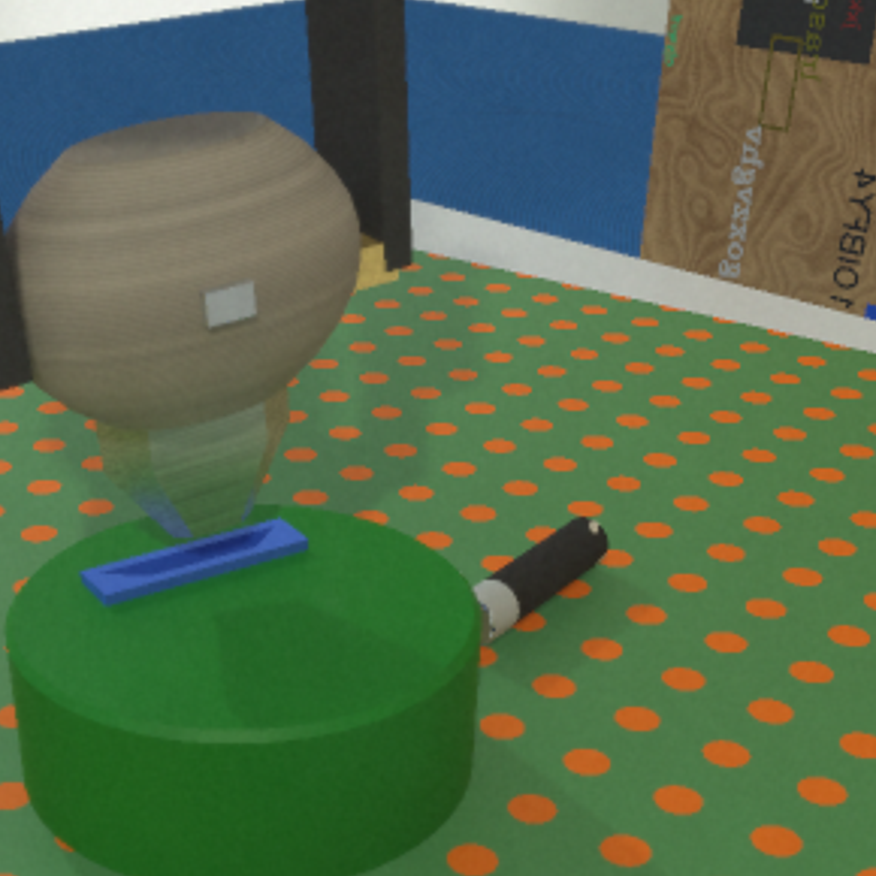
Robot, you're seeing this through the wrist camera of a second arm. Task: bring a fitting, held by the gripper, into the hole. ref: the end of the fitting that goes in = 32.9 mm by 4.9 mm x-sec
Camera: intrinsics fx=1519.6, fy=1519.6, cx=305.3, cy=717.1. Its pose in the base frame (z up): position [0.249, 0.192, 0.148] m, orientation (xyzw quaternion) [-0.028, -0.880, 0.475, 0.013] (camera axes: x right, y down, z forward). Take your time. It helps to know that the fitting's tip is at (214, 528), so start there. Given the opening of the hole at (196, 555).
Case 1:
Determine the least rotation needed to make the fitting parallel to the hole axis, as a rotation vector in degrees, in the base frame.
[4, -4, 0]
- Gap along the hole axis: 5.9 mm
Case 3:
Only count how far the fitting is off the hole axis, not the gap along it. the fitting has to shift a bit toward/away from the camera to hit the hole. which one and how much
away, 2.1 mm
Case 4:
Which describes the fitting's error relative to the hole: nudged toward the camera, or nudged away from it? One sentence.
It's nudged toward the camera.
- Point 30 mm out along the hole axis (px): (188, 384)
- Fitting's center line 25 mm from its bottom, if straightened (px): (208, 383)
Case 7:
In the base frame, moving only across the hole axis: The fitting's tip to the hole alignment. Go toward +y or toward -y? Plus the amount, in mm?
2.1 mm -y
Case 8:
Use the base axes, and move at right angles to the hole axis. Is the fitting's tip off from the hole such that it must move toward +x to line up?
Yes
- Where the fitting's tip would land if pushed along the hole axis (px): (216, 560)
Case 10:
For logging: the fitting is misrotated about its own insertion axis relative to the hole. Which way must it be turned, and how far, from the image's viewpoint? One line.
counterclockwise 4 degrees
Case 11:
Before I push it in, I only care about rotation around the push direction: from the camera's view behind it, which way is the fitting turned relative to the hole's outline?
Clockwise
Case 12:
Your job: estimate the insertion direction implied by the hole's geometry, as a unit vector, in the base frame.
[0.00, 0.00, -1.00]
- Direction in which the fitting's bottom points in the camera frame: [0.07, 0.79, 0.61]
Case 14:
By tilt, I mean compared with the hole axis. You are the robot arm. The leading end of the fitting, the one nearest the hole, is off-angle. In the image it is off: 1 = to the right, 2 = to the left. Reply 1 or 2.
1
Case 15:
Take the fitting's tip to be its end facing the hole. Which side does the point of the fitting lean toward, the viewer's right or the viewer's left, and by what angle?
The viewer's right, 4°
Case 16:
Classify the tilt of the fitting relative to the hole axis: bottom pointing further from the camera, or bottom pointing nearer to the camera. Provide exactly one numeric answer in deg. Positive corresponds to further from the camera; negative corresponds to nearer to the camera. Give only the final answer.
4
